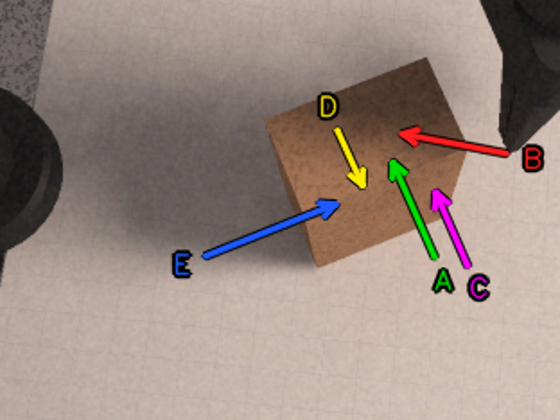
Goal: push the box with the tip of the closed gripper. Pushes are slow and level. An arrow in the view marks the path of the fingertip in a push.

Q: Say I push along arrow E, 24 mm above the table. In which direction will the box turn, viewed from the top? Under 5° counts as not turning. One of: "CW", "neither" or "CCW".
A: neither
